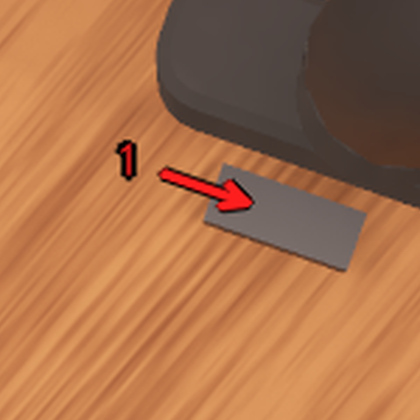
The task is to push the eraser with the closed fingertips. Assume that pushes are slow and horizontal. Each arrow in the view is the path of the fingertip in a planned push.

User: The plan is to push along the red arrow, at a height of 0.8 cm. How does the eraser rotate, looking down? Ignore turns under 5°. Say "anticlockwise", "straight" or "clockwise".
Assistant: straight
